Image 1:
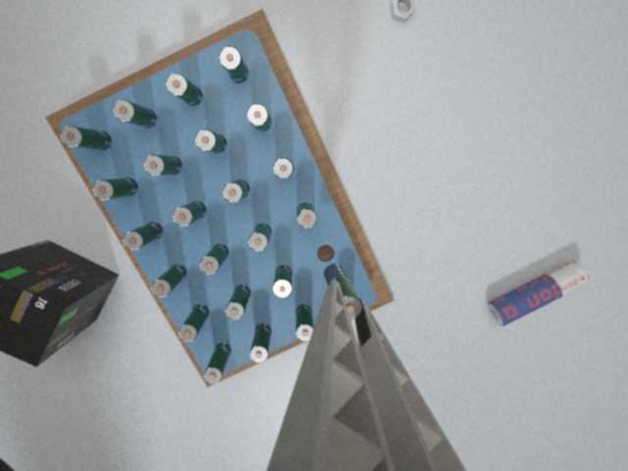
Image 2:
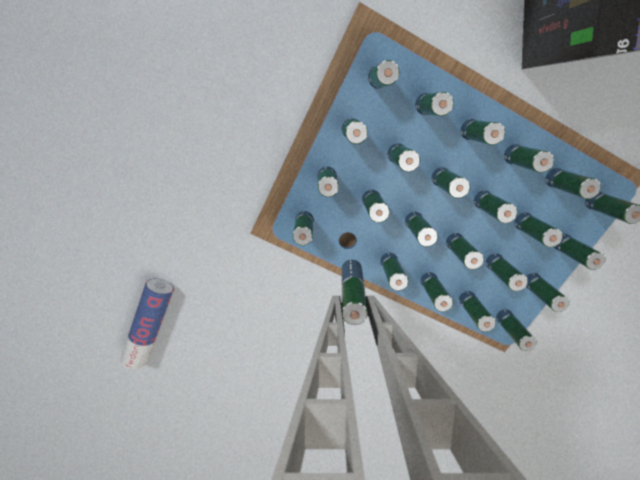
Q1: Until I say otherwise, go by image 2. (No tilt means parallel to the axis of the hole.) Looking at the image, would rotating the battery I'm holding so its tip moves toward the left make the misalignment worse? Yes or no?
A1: No
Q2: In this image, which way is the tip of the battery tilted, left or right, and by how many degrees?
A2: Right, 3 degrees
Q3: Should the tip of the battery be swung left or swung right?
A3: It should be swung left.
